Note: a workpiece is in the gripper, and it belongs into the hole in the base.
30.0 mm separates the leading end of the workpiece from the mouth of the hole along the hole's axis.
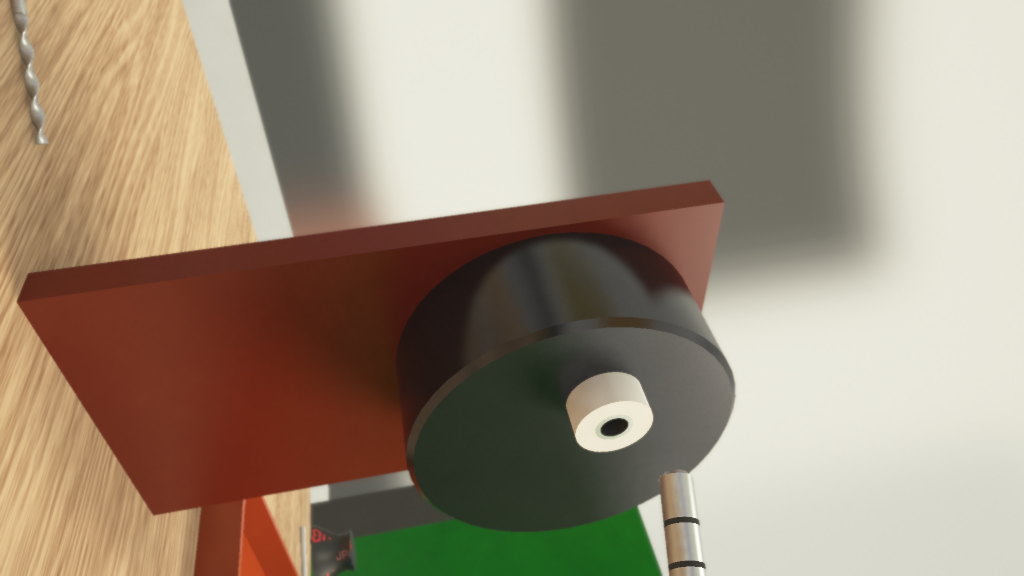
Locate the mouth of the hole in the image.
(614, 427)

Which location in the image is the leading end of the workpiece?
(675, 473)

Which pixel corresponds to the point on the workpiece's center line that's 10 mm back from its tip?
(682, 527)

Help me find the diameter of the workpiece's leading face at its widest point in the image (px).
24

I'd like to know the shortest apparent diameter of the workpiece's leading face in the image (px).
8

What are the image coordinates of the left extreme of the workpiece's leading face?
(663, 475)

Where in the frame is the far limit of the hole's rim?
(617, 434)

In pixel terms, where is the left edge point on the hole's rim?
(600, 432)

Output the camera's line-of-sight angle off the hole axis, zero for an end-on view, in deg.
56

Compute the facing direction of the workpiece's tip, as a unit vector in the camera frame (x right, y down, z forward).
[0.00, -0.83, 0.56]

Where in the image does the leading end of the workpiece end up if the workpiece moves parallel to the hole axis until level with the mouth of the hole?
(626, 356)

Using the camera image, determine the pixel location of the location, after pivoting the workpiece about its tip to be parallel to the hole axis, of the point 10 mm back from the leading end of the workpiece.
(694, 521)

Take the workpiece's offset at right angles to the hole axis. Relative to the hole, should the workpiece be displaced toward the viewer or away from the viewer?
Away from the viewer

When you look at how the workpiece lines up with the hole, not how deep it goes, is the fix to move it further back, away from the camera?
Yes

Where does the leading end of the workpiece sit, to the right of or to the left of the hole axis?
Right

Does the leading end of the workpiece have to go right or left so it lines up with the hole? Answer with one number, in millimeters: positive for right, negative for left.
-8

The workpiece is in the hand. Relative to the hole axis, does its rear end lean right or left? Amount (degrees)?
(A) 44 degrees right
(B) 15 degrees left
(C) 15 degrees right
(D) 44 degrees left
B

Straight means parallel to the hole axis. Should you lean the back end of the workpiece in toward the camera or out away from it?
toward

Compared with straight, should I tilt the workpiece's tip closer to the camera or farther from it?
Farther from the camera.

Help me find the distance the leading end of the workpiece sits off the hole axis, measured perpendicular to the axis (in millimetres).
25
